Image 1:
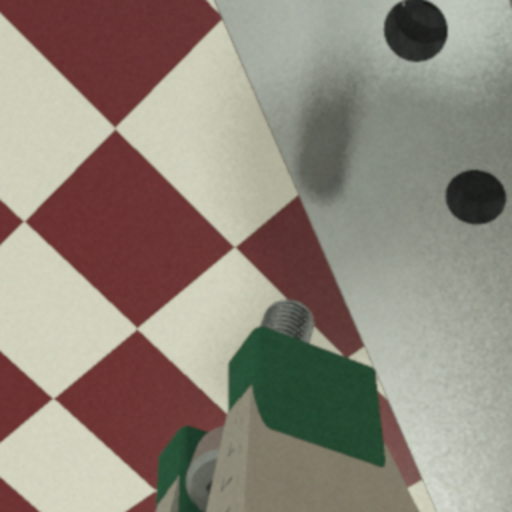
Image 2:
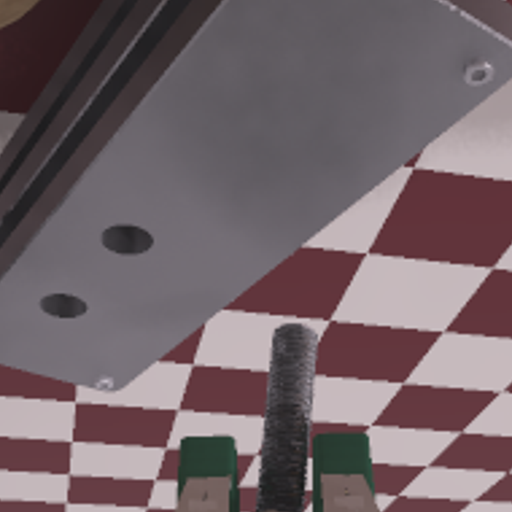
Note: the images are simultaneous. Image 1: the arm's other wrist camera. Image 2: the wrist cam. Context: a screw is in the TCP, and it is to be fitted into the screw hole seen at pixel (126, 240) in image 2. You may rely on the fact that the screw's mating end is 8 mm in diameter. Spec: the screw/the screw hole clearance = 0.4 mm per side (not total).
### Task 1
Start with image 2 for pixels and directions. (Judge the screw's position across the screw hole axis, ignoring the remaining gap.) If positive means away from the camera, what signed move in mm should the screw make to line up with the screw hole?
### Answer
-9.8 mm
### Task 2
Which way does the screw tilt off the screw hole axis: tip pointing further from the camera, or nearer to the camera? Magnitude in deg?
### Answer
4° further
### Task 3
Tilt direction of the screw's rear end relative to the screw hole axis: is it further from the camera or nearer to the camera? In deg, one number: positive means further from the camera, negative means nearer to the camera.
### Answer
-4
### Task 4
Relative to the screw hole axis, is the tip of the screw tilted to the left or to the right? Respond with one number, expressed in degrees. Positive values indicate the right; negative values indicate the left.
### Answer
6
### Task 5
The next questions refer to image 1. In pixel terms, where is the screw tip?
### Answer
(289, 321)
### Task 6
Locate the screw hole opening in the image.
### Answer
(475, 197)
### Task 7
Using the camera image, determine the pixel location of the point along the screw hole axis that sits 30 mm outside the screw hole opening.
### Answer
(439, 306)
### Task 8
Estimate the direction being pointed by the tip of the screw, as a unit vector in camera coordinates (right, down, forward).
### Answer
[0.18, -0.56, 0.81]
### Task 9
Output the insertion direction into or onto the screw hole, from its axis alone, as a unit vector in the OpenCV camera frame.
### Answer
[0.29, -0.58, 0.76]
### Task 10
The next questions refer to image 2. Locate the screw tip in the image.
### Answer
(295, 334)
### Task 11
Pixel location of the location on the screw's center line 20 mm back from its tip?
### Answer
(286, 436)
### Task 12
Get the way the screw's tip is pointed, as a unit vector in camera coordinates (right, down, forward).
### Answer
[0.09, -0.90, 0.43]
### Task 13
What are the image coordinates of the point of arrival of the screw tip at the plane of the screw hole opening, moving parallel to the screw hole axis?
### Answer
(293, 275)
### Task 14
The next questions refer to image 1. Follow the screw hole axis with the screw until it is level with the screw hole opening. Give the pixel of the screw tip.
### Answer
(309, 281)
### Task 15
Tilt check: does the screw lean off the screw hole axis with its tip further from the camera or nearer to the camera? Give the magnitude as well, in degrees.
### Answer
5° further
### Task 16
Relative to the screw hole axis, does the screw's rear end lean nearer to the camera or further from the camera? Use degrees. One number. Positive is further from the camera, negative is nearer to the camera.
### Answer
-5
